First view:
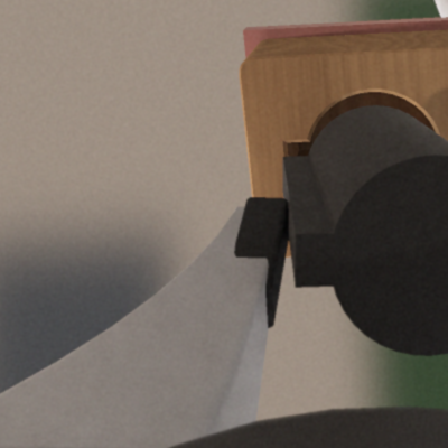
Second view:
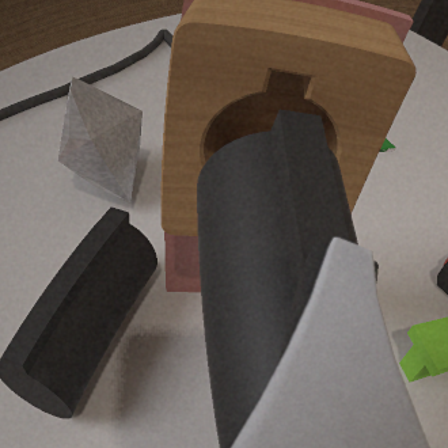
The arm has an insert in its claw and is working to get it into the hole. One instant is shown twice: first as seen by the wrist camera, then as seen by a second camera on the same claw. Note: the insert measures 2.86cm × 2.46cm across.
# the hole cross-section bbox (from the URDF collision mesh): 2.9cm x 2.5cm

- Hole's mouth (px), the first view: [374, 156]
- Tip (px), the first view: [374, 173]
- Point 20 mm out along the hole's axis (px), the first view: [372, 193]
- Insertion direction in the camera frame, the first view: [-0.01, -0.30, 0.95]
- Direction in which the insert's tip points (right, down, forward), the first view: [-0.16, -0.16, 0.97]
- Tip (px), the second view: [268, 183]
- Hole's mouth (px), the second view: [270, 152]
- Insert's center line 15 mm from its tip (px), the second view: [278, 255]
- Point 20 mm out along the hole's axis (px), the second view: [269, 224]
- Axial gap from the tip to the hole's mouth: 0.94 cm
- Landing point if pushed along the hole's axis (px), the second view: [269, 152]
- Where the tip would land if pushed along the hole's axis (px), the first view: [375, 157]
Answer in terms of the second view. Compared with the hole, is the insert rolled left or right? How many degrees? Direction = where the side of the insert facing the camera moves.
5° right
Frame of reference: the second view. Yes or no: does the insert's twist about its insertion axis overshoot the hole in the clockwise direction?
Yes
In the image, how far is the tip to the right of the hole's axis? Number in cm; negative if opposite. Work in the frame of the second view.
-0.02
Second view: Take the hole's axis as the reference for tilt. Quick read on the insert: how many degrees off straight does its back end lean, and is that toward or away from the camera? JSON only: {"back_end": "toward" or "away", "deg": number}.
{"back_end": "away", "deg": 10}
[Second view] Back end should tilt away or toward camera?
toward
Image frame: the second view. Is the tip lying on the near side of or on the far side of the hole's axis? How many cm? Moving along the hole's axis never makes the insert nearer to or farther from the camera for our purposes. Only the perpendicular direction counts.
0.01 cm to the far side
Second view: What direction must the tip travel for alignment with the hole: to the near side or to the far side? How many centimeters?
0.01 cm to the near side
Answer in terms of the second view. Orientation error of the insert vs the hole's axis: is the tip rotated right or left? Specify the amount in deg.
6° left
